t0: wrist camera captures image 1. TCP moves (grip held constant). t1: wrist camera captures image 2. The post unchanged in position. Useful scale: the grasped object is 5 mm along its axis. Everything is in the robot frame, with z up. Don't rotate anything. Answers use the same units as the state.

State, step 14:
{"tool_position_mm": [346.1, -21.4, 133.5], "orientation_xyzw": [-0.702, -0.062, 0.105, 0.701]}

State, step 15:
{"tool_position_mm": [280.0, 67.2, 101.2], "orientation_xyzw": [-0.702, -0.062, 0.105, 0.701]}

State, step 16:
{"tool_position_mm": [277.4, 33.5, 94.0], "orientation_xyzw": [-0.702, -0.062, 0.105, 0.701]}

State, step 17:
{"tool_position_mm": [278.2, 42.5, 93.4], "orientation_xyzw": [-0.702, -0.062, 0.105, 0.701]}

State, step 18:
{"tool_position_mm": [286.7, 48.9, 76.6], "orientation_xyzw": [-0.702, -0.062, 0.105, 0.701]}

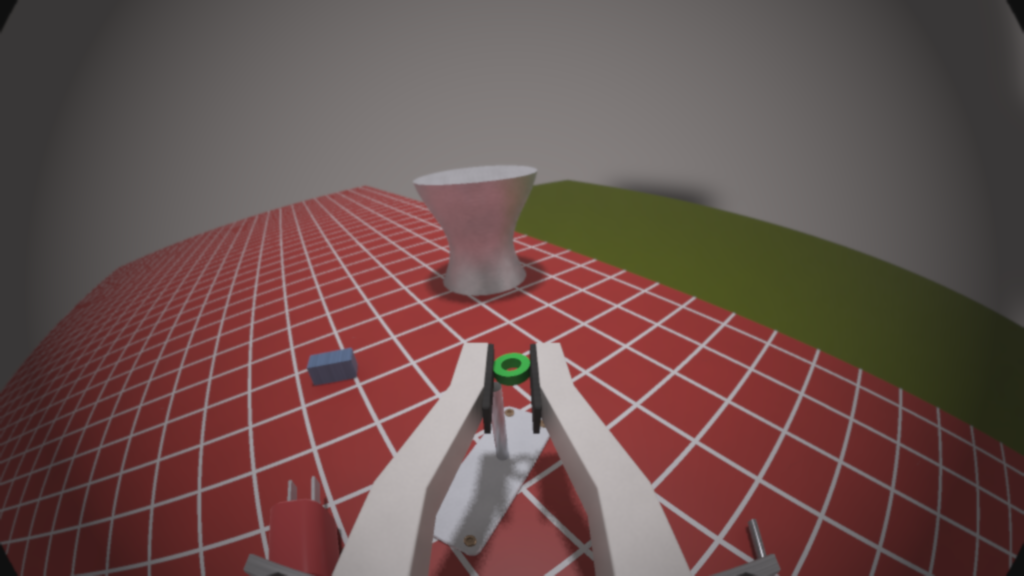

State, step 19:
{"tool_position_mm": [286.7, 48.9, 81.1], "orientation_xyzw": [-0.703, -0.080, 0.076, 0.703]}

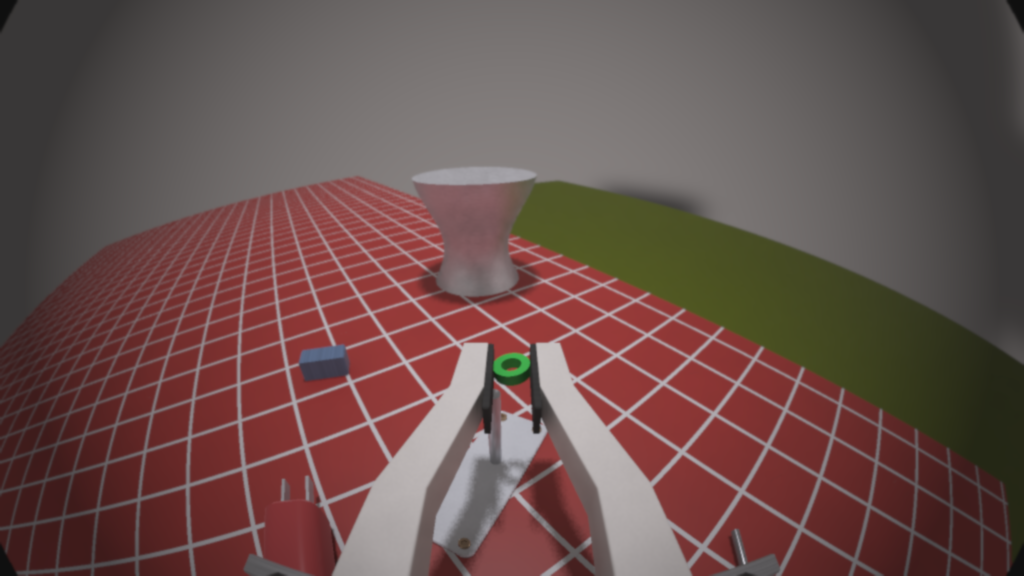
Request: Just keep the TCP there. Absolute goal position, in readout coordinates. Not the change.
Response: [286.7, 48.9, 81.1]

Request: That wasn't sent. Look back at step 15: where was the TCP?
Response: [280.0, 67.2, 101.2]
